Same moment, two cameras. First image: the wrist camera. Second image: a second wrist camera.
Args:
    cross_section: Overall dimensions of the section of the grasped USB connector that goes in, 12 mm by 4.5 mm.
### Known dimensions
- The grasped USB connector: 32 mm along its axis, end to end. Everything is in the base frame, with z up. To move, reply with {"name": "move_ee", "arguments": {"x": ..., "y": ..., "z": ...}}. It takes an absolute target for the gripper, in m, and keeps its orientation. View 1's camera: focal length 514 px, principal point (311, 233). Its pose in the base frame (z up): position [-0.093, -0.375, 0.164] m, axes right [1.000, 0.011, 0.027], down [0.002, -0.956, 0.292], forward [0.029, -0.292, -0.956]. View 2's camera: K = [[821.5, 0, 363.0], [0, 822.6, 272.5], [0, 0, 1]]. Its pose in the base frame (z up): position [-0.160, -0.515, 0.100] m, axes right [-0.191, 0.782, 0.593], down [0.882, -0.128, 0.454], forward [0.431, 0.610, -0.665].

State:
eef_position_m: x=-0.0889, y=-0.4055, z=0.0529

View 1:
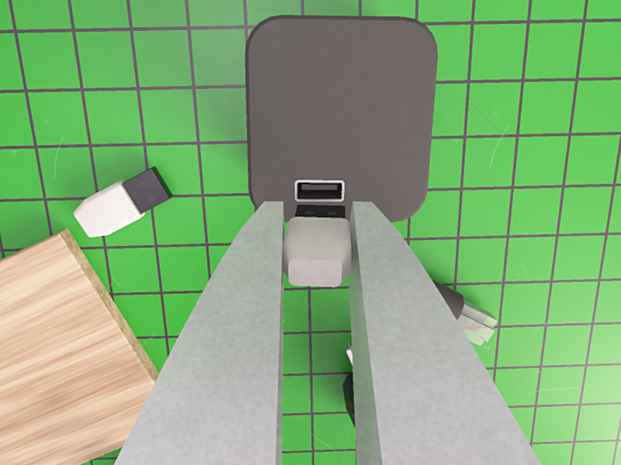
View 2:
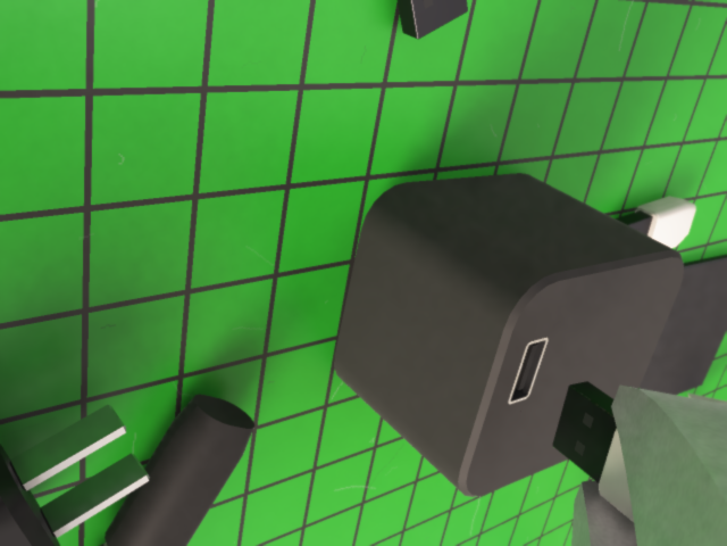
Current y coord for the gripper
-0.4055 m
